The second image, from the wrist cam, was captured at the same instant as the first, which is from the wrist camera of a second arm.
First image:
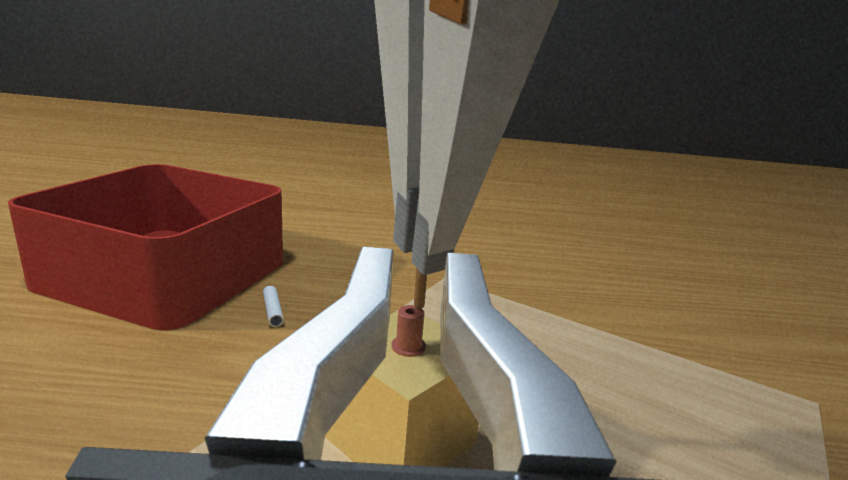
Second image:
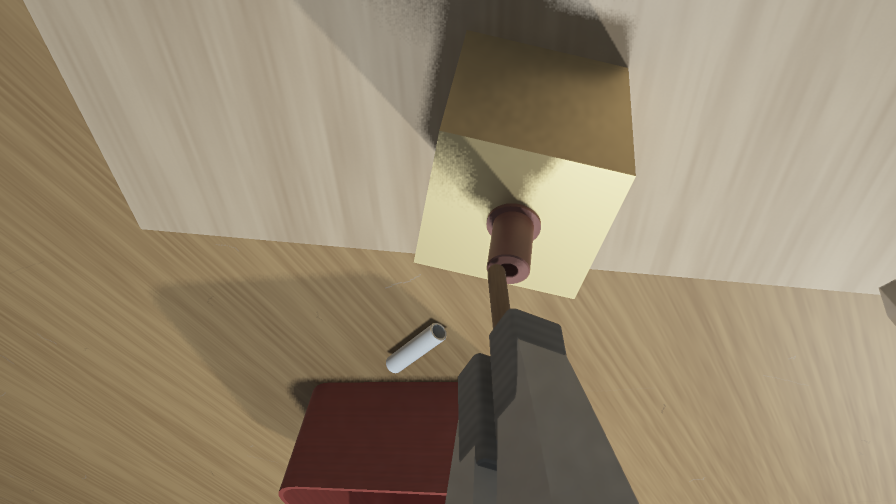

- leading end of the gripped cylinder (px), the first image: x=419, y=308
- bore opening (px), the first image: x=411, y=311
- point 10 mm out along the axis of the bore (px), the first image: x=413, y=291
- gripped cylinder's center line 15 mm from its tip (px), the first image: x=420, y=281
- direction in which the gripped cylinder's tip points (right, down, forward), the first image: [-0.06, 0.83, 0.55]
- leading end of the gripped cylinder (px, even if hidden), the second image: x=495, y=267
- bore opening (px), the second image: x=508, y=270
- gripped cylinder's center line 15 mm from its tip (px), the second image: x=500, y=306
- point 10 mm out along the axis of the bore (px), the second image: x=504, y=298
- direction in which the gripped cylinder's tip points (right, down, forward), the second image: [-0.02, -0.65, 0.76]
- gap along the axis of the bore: 0.8 mm
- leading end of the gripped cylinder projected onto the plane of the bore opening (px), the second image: x=495, y=264
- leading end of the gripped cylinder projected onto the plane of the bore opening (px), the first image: x=418, y=309

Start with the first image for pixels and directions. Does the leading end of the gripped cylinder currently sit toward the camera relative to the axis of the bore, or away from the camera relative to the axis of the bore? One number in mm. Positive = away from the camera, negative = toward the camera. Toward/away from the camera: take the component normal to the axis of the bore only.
2.0

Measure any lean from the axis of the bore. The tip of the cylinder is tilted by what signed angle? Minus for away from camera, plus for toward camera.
-12°

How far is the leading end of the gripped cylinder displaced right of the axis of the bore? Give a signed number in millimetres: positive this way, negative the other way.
3.3
